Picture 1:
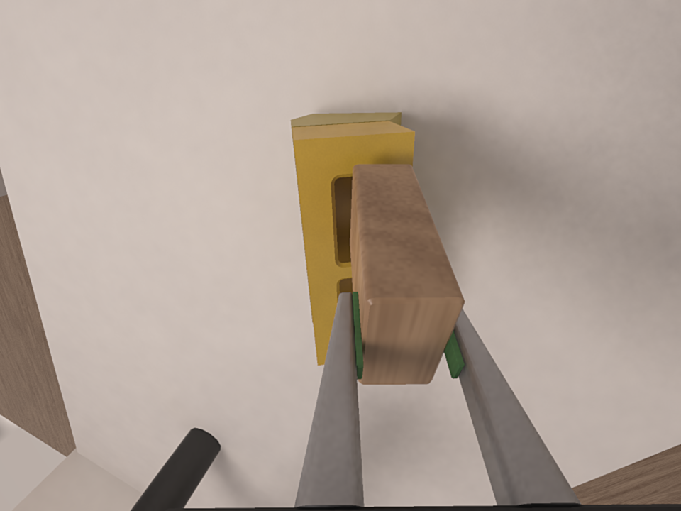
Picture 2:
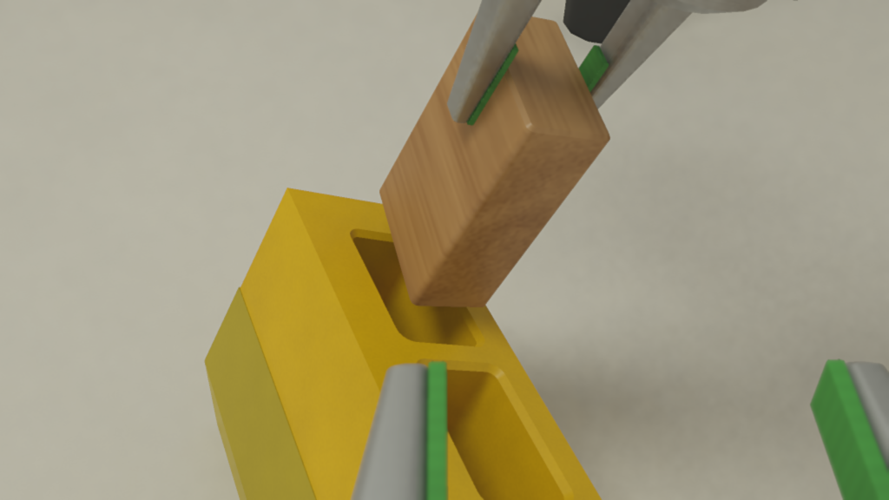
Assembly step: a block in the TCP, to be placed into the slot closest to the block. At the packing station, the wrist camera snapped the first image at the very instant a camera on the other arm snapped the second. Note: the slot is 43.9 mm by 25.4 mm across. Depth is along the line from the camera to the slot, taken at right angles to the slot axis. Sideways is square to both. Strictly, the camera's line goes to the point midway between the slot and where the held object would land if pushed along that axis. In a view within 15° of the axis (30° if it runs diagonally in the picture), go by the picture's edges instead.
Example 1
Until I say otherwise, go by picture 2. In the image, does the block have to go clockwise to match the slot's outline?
No.
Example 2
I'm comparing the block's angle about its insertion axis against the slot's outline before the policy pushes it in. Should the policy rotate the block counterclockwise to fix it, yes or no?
Yes.
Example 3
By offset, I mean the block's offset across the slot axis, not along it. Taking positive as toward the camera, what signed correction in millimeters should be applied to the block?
+10.6 mm
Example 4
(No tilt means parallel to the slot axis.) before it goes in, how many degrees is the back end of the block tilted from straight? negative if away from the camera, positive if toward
+15°
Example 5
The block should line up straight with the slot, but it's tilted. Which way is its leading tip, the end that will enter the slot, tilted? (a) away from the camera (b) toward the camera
a
